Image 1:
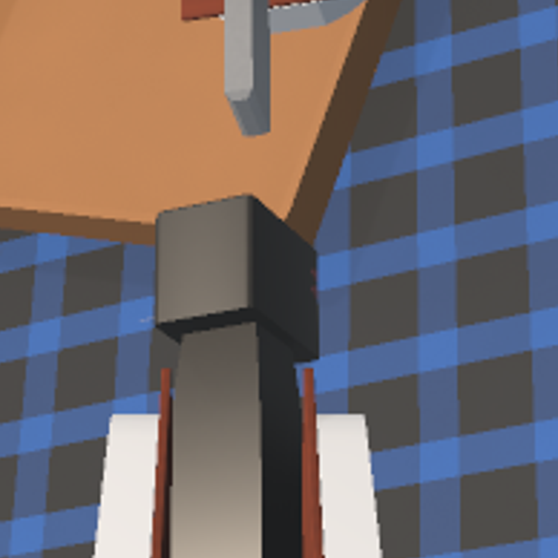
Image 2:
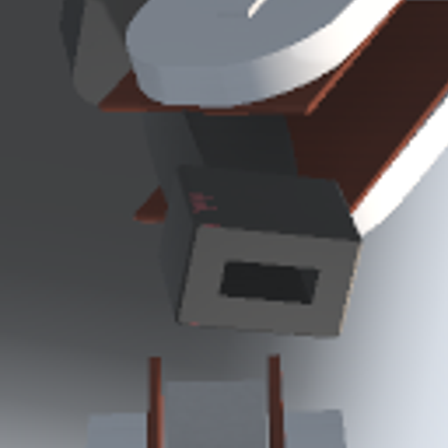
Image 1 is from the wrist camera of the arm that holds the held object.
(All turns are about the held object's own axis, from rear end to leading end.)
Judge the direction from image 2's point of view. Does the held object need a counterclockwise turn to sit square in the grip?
yes

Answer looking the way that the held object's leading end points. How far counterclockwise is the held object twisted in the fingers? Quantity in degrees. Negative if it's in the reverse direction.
+26
